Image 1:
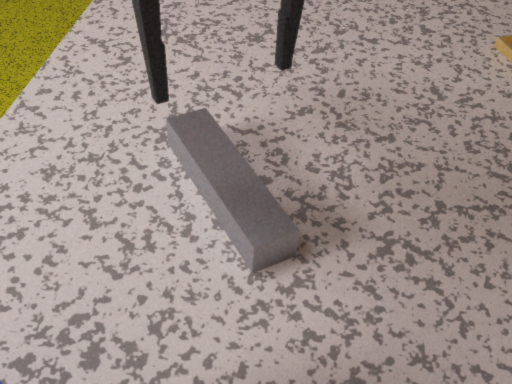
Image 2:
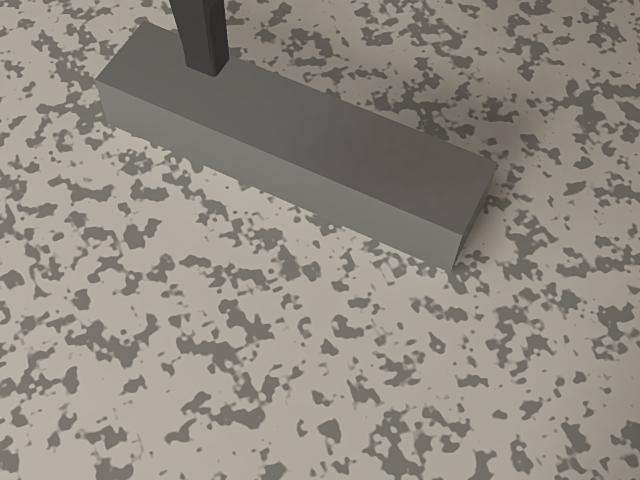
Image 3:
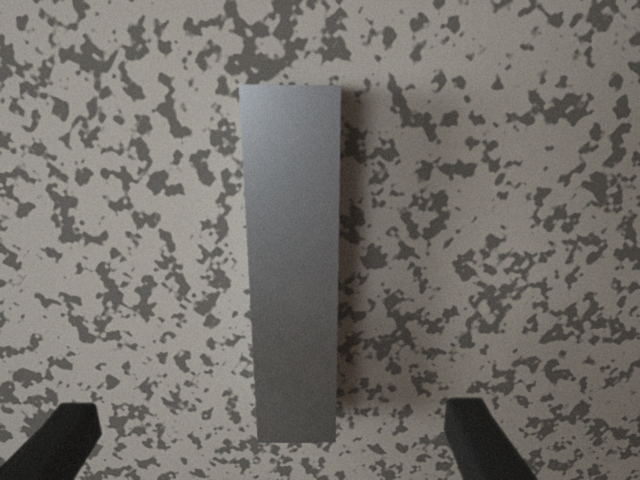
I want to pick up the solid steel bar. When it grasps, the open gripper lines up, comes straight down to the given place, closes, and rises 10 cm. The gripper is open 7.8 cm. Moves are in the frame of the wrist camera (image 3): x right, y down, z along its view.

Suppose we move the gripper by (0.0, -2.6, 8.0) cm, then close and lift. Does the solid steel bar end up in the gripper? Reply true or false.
true

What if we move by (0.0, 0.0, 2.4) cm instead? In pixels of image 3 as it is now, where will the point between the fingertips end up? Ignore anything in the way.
(282, 382)

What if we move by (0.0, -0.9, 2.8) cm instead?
(283, 347)

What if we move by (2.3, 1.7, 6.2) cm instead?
(354, 395)

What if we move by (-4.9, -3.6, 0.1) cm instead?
(58, 256)

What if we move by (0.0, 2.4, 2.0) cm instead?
(280, 475)

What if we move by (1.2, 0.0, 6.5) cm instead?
(323, 347)

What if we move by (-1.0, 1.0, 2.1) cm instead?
(243, 422)
